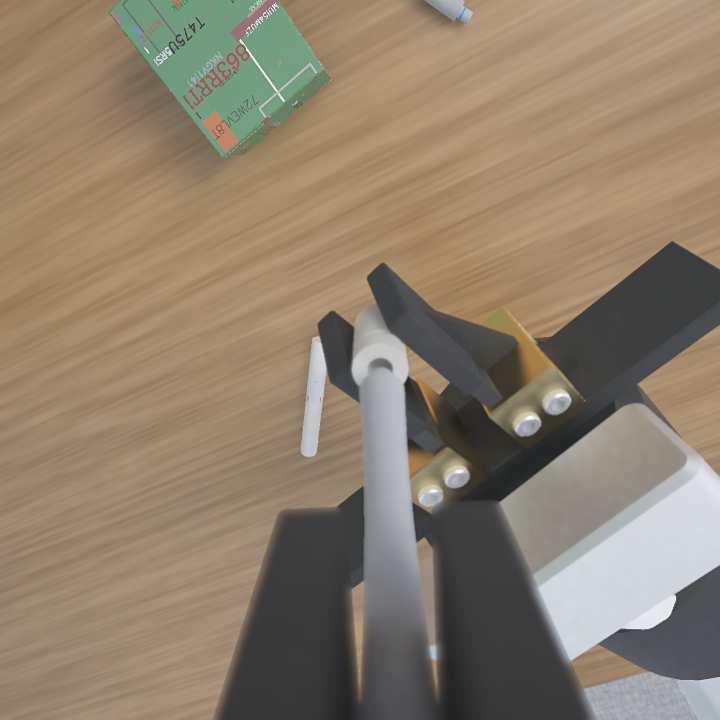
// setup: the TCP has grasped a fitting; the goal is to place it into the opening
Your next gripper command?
It's lined up and straight, so push it straight in.
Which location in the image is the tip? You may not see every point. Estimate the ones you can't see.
(380, 378)
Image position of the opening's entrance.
(380, 369)
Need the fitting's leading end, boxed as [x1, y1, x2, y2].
[368, 367, 393, 389]
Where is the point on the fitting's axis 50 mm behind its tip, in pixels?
(393, 613)
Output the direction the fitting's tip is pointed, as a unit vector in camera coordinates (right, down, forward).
[0.01, -0.41, 0.91]
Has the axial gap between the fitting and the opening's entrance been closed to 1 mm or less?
No
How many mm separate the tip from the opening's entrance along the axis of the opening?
4 mm
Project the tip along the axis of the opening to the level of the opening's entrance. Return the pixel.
(380, 369)
